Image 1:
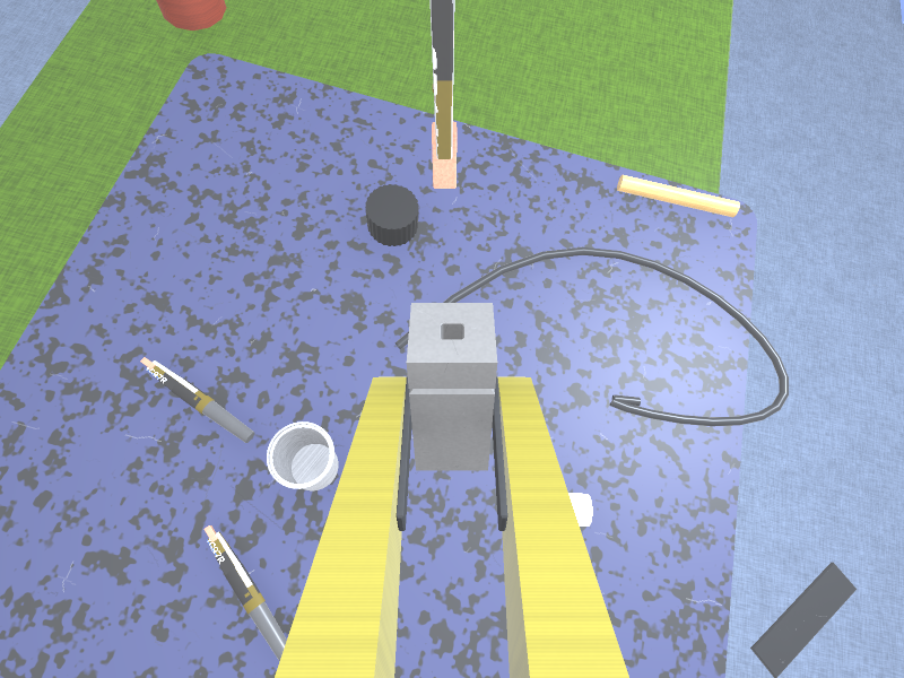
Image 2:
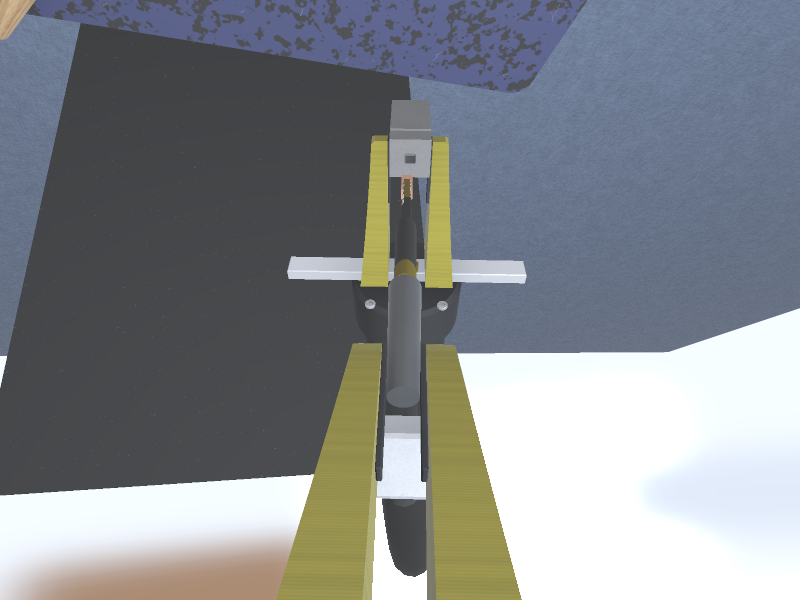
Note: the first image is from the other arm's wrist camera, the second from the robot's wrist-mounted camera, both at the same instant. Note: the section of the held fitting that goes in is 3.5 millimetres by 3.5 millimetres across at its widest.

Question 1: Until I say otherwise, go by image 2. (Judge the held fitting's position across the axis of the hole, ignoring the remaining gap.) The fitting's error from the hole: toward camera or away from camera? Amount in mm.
Toward camera, 6.6 mm.

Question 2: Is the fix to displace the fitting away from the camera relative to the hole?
Yes

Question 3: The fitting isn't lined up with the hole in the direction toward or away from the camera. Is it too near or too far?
Too near

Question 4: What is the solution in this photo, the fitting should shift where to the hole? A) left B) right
B
